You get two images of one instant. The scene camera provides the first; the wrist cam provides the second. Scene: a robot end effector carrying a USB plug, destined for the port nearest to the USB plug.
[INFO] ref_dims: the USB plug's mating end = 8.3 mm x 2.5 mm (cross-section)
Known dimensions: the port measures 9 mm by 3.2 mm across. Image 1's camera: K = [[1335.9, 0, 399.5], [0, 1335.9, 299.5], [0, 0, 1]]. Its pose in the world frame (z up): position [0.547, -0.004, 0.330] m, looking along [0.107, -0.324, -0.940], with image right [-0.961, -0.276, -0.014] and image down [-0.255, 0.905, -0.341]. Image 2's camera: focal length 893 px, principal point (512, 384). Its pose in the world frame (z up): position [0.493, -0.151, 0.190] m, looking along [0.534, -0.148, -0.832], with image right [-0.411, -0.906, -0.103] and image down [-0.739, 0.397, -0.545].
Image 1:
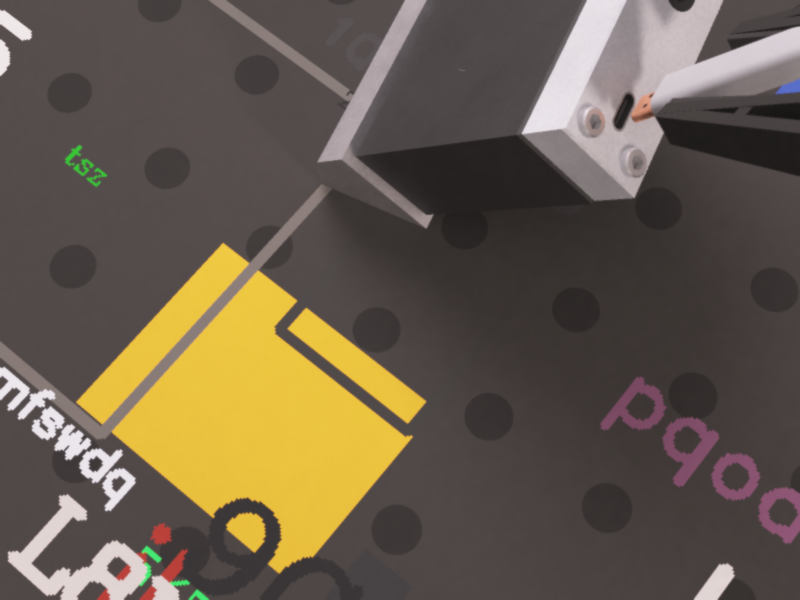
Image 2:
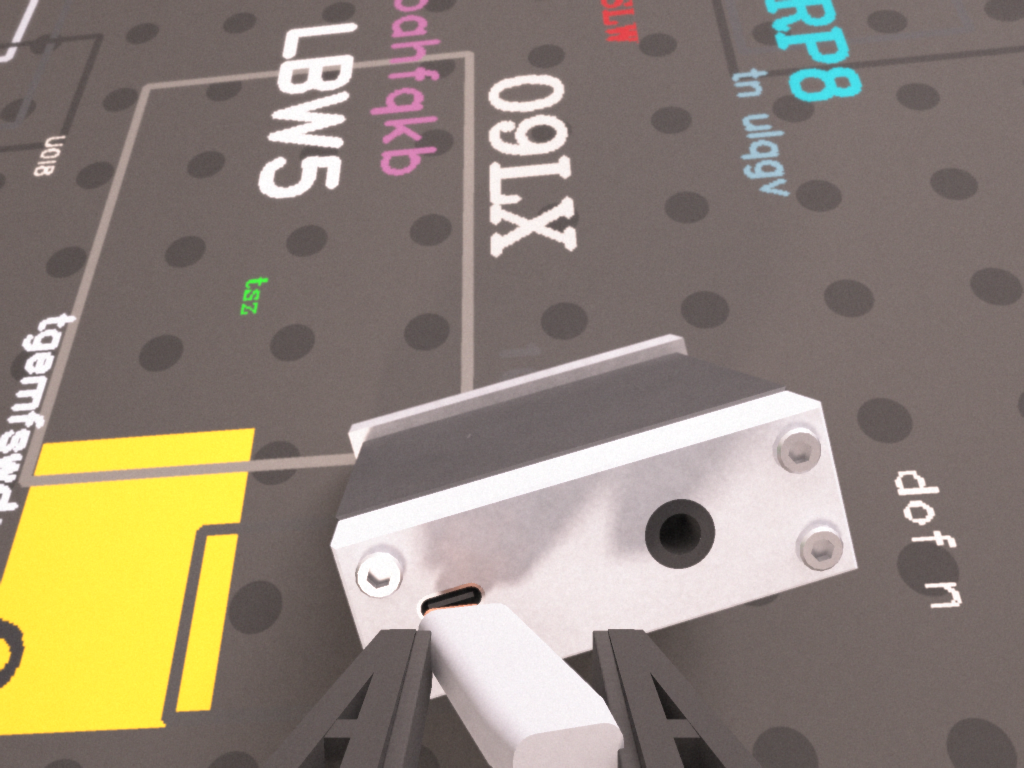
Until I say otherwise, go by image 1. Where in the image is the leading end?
(638, 109)

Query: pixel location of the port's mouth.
(623, 111)

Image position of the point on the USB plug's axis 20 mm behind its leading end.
(716, 82)

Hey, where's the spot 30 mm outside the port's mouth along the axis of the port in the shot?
(732, 96)

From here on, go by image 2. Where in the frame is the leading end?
(452, 614)

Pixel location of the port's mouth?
(451, 602)

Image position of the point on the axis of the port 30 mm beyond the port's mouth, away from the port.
(459, 702)

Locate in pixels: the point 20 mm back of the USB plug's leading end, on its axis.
(494, 666)

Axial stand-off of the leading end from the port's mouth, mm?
4.3 mm

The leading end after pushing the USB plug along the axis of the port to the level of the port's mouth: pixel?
(451, 603)

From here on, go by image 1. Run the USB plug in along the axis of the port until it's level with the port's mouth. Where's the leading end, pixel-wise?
(624, 111)

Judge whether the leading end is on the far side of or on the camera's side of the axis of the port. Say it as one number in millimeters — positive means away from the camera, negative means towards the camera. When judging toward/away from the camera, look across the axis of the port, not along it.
0.1

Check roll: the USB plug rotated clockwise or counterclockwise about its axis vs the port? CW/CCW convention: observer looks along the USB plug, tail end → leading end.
clockwise

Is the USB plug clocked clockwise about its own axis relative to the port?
yes

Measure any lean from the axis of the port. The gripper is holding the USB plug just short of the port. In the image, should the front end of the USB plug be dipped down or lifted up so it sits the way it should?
up

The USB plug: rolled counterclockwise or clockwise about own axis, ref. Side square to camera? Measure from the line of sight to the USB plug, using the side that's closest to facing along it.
counterclockwise

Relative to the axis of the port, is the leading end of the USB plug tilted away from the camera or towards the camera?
towards

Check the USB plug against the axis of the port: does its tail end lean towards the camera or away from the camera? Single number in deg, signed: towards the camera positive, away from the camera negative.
-8

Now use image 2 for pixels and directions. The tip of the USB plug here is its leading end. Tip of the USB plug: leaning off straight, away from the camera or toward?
Away
